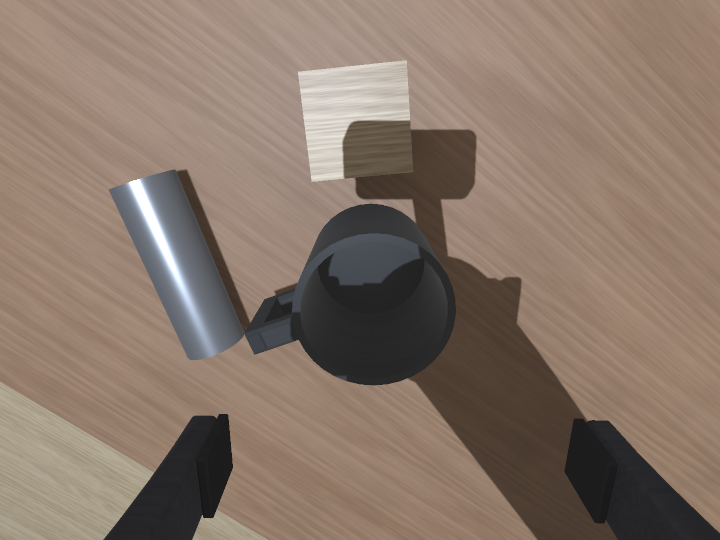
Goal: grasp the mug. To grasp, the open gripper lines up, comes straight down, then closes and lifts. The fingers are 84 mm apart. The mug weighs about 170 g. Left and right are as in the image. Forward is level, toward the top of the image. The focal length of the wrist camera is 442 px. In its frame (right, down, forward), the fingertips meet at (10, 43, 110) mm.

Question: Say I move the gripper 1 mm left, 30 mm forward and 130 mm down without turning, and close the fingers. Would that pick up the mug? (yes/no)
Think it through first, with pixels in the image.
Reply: Open fingertips: (297, 221) and (461, 222)
Their height above the table: 33 mm
Way in: clear.
The fingers overlap it by 46 mm from their tips.
They meet a corner or a slope.
That's too steep for friction to hold.
Answer: no
